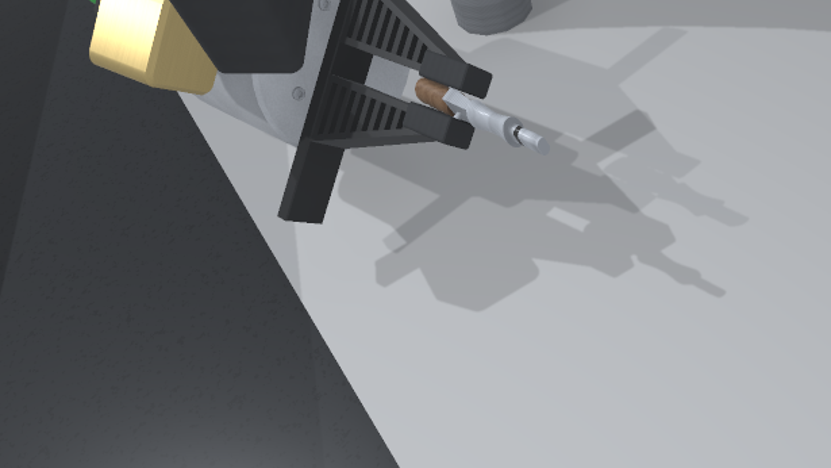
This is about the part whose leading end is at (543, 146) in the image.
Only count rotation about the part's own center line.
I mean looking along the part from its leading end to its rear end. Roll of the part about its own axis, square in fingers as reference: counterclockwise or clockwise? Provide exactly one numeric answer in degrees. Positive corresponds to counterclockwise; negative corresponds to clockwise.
-22

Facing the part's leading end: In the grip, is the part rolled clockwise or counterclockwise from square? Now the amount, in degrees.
clockwise, 22°
